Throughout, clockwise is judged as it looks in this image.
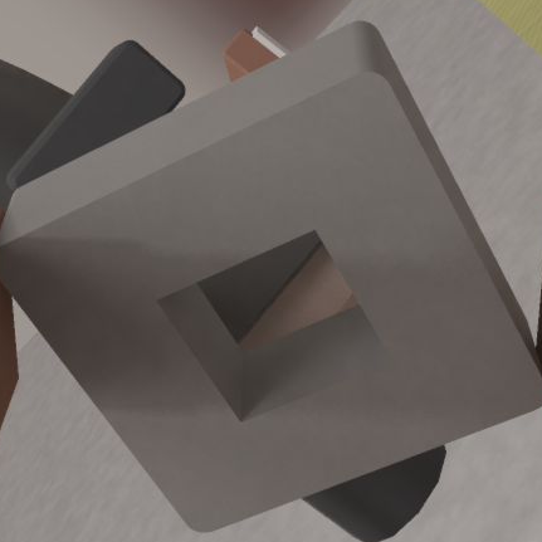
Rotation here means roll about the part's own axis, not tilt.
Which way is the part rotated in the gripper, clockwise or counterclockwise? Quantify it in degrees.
counterclockwise, 28°
